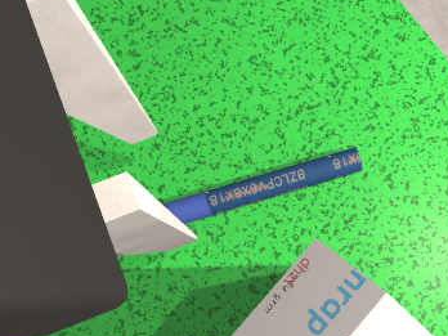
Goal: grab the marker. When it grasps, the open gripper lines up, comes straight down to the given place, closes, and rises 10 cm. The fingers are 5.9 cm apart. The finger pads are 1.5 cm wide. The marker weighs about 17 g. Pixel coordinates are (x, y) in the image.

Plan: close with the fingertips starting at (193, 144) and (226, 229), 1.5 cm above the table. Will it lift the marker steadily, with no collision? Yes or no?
No
